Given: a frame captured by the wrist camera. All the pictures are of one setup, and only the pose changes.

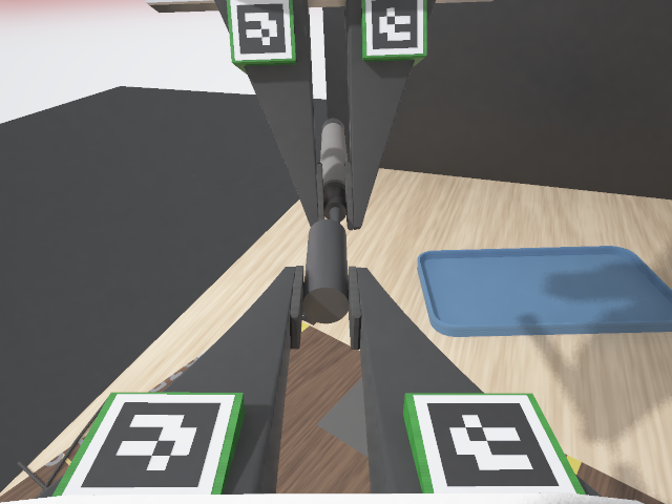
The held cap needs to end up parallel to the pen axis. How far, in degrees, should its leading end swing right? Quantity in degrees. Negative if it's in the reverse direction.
-0.6
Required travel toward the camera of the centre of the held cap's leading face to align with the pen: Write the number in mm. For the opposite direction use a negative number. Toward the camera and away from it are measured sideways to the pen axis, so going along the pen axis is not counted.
-0.9
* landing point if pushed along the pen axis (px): (327, 223)

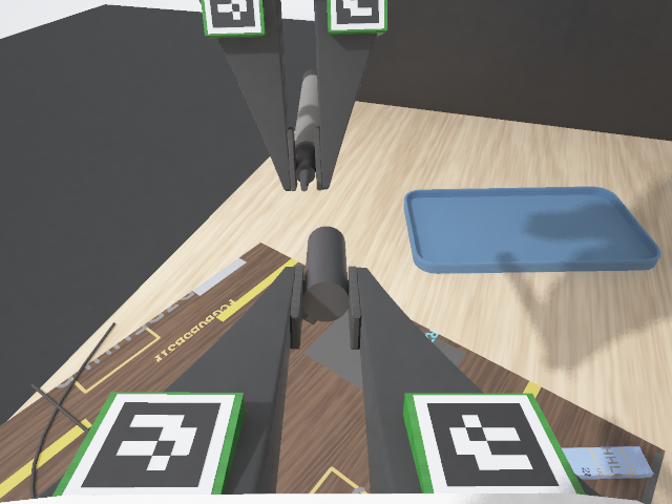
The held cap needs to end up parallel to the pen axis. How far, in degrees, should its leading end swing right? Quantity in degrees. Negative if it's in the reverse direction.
-0.6
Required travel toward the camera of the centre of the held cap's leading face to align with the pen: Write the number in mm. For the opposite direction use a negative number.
1.3
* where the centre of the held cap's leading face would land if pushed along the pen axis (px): (326, 193)

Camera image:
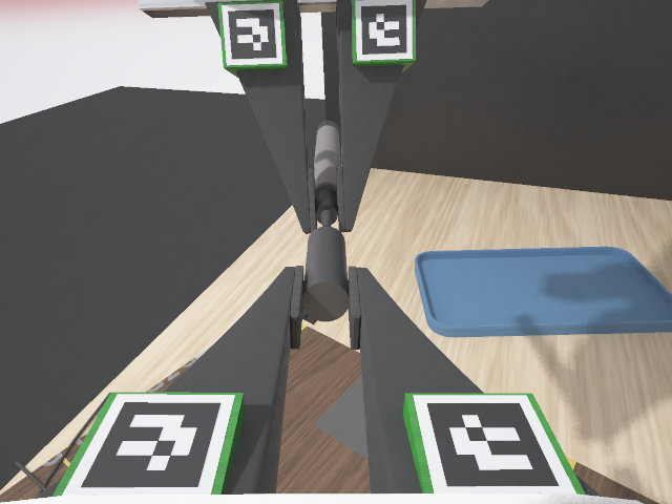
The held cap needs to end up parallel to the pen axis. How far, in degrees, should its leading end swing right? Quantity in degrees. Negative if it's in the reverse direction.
0.0
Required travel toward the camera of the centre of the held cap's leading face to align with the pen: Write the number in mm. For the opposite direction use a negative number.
0.0
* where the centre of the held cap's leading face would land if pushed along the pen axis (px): (326, 228)

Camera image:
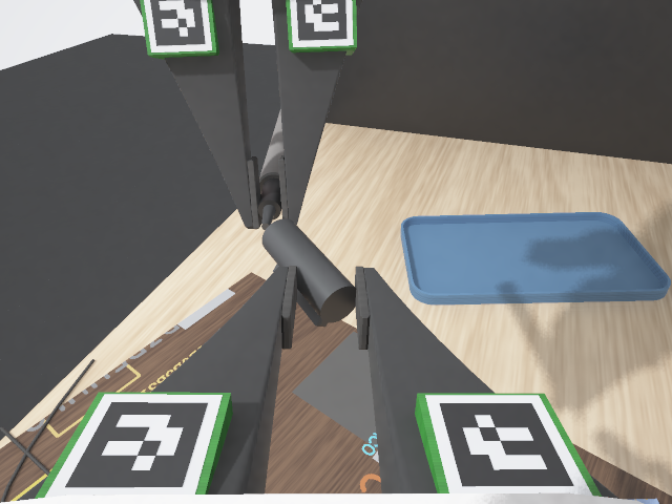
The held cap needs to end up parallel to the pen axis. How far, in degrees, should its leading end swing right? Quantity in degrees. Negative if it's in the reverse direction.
32.4
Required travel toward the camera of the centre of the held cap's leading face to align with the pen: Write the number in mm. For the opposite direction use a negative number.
-2.8
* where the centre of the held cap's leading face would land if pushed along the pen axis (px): (281, 220)

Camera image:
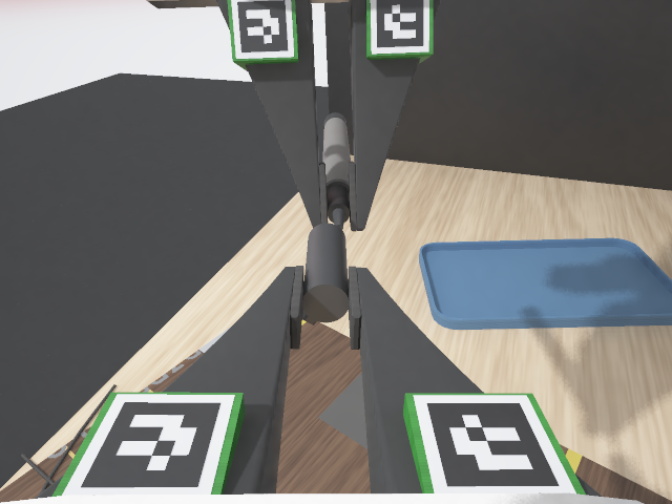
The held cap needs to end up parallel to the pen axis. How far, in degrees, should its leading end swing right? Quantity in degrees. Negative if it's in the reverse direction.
-0.2
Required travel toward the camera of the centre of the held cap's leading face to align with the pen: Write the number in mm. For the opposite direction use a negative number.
0.6
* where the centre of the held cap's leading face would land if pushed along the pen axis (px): (327, 230)

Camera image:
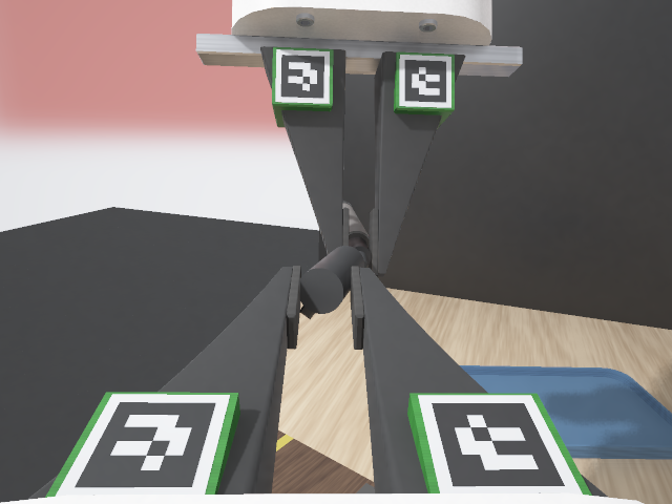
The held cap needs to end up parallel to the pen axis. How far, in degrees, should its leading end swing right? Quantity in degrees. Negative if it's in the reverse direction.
-14.1
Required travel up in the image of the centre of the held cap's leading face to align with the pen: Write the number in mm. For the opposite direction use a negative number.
-0.7
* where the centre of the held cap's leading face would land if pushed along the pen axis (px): (346, 262)

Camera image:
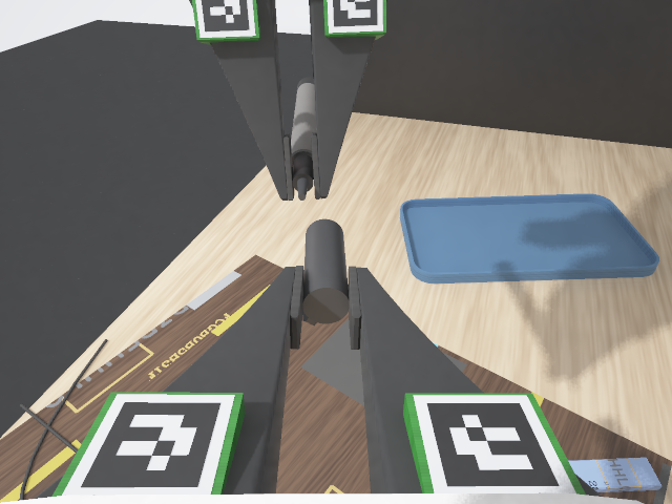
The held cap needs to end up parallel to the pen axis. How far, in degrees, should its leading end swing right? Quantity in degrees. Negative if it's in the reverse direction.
0.0
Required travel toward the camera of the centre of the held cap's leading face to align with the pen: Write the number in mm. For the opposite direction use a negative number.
0.2
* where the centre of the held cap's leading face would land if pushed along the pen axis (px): (323, 198)
